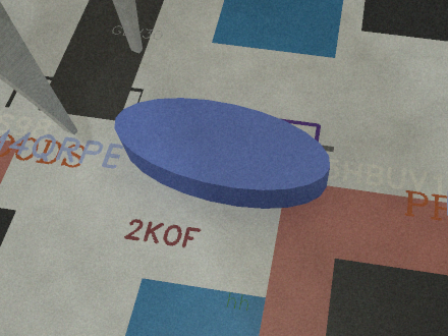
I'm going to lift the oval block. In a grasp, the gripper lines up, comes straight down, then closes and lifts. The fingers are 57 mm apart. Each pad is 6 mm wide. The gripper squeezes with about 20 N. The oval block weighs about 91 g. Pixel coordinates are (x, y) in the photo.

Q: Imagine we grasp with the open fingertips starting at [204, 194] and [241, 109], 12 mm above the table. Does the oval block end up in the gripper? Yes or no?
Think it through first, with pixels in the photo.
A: Way in: clear.
The fingers overlap it by 9 mm from their tips.
Width at the pads: 49 mm
Once gripped, the pads press on it head-on.
Weight: about 91 g
Center of mass: [222, 152], 1 mm horizontally from the middle of where it's gripped
The pads can hold that.
Answer: Yes
